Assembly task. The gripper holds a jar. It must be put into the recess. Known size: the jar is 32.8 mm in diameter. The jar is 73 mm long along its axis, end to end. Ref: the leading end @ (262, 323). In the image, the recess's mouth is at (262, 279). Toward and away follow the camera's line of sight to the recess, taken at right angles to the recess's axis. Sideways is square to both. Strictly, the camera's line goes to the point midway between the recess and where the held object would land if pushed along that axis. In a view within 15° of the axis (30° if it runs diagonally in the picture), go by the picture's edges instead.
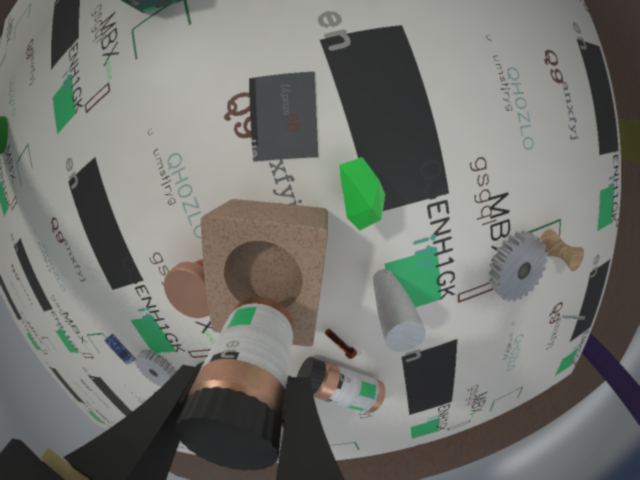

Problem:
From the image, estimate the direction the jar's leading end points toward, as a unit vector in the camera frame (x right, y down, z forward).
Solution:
[-0.04, -0.23, 0.97]
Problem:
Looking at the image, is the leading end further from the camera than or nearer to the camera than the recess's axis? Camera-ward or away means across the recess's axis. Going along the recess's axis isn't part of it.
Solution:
Further
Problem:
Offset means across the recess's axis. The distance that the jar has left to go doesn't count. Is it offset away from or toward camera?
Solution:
Away
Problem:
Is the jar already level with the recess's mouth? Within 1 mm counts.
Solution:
No
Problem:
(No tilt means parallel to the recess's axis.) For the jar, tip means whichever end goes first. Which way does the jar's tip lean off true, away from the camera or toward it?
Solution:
Away
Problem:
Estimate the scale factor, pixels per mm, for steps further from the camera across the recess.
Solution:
1.6
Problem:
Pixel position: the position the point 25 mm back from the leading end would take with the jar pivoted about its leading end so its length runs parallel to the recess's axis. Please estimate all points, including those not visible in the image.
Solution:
(250, 357)
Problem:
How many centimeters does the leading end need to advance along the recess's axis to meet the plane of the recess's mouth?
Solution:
1.1 cm
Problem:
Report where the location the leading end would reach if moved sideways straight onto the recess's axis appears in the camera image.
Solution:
(256, 290)
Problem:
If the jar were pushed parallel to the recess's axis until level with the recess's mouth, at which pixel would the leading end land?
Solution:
(266, 310)
